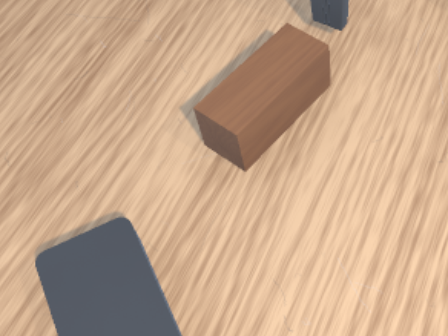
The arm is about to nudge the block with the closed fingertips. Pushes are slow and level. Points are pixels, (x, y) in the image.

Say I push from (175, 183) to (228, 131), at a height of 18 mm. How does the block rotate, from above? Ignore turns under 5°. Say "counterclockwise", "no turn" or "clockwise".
no turn
